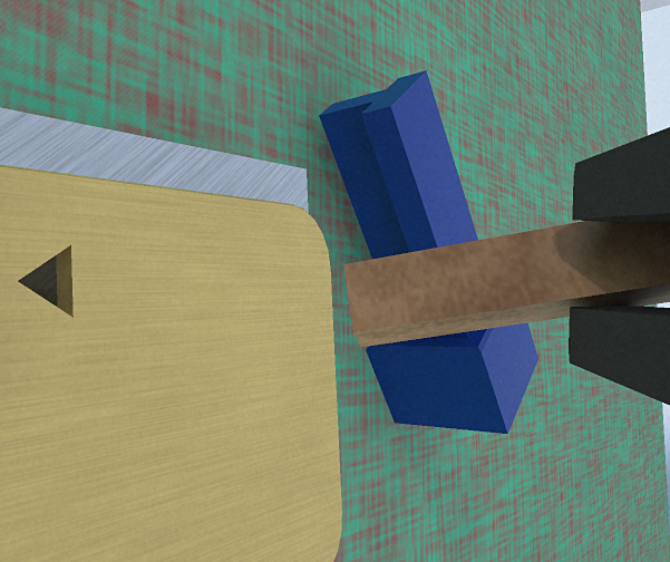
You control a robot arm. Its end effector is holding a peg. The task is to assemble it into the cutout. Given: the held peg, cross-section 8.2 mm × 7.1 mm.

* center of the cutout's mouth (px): (54, 281)
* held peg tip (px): (352, 314)
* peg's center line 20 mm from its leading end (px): (599, 274)
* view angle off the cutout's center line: 35 deg
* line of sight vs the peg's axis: 87 deg
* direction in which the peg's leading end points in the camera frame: [-0.94, 0.18, 0.28]
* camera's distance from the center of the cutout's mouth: 9.0 cm
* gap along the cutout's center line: 40.7 mm
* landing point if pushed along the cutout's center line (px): (78, 320)
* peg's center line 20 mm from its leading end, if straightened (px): (605, 309)

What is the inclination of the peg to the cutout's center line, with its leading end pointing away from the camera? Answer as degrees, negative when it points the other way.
-28

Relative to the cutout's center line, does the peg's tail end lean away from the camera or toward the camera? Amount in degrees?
away, 28 deg

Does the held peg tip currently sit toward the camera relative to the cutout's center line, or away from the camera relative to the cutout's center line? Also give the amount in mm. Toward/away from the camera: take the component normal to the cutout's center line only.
away, 3.5 mm

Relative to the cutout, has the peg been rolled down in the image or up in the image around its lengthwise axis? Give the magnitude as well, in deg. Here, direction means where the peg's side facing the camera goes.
down, 19 deg

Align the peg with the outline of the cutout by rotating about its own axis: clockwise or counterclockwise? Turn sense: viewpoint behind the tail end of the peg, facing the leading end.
clockwise

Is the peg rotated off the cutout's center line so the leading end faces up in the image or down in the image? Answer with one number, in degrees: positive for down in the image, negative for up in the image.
7

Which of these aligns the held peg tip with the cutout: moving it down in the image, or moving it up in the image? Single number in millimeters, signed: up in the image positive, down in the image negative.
5.2
